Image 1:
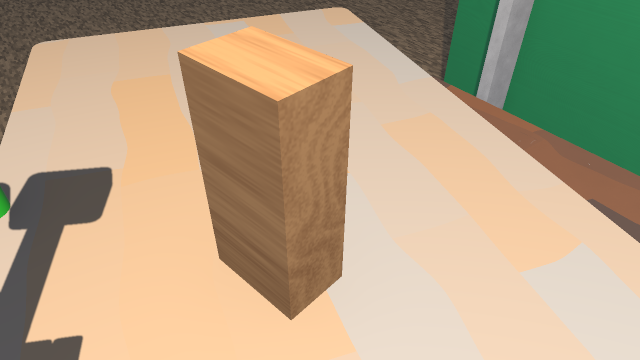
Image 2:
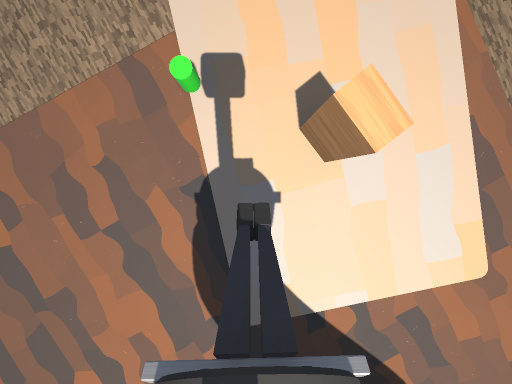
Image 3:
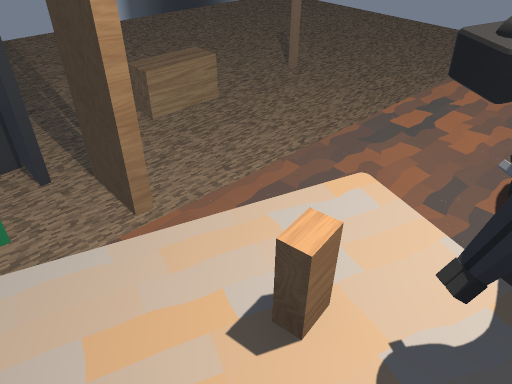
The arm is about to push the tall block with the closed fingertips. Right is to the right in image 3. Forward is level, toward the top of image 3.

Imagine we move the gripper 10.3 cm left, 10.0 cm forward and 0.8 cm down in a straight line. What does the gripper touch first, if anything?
The tall block
